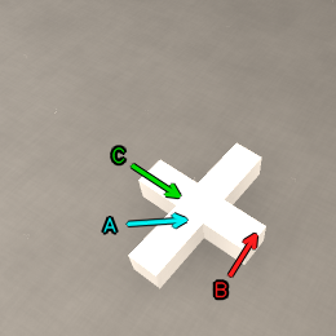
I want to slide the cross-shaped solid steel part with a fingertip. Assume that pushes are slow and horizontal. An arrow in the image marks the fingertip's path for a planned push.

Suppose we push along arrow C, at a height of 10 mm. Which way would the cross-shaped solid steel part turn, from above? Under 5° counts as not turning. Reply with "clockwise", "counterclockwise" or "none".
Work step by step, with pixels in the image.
The push goes from [133, 166] to [178, 195].
In the image, it goes mostly right.
The center of mass is at [200, 210].
The push's line passes through the center of mass.
Pushing right, through the center of mass, slides it with almost no turn.
Answer: none
